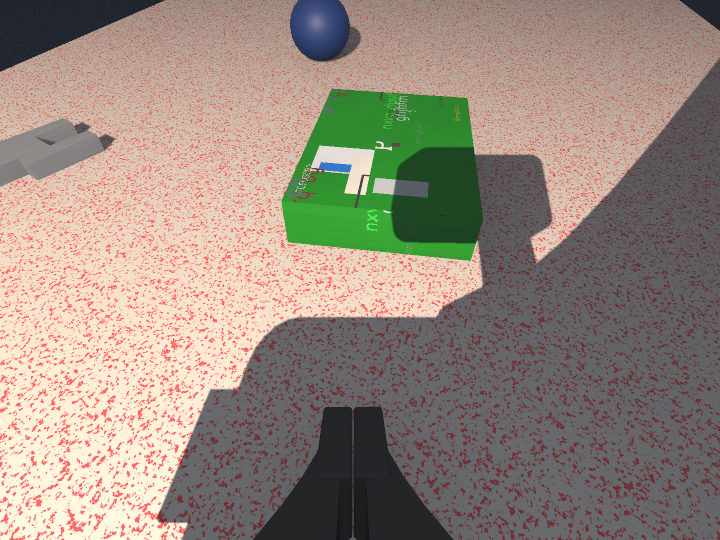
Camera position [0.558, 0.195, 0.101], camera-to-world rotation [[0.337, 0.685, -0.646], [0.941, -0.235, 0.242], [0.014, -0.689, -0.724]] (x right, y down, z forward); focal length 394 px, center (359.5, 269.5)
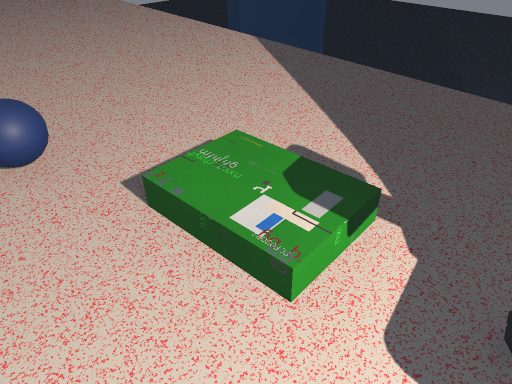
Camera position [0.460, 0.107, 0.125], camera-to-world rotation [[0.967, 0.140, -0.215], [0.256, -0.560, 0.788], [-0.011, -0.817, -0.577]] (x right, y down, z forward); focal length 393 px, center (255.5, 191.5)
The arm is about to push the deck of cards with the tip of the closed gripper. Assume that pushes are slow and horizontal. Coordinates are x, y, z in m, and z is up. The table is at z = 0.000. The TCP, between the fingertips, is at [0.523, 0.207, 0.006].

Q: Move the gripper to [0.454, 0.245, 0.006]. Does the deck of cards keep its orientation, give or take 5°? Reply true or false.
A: true

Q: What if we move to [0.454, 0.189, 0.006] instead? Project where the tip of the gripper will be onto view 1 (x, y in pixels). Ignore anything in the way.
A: [237, 257]

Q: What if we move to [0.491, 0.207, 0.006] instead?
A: [317, 328]
